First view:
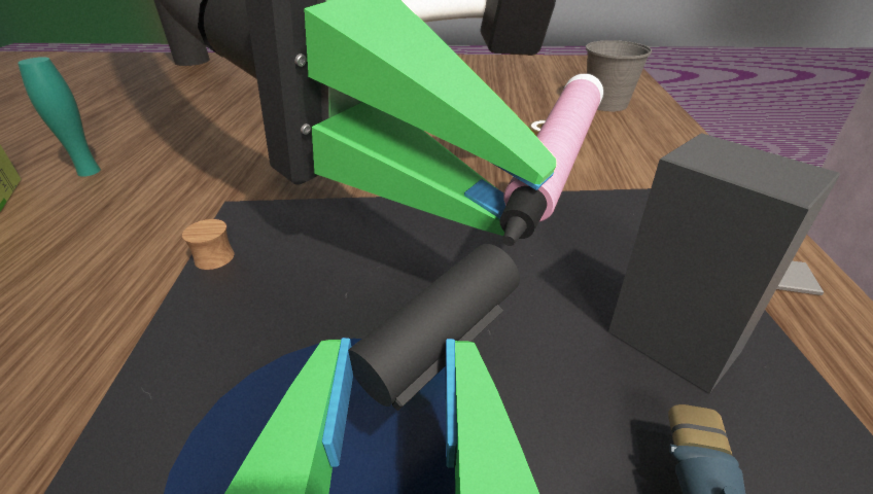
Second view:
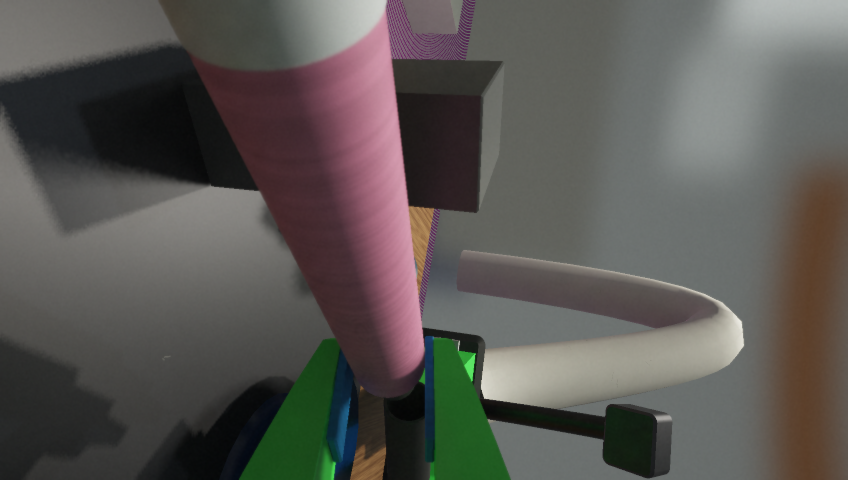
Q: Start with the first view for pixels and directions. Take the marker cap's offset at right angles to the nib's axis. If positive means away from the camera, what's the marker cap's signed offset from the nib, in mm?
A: -3 mm
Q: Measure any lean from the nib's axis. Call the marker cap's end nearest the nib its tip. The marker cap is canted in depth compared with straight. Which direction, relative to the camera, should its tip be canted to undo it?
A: Away from the camera
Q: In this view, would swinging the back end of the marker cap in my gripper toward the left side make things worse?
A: Yes
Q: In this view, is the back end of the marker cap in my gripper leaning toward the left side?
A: Yes
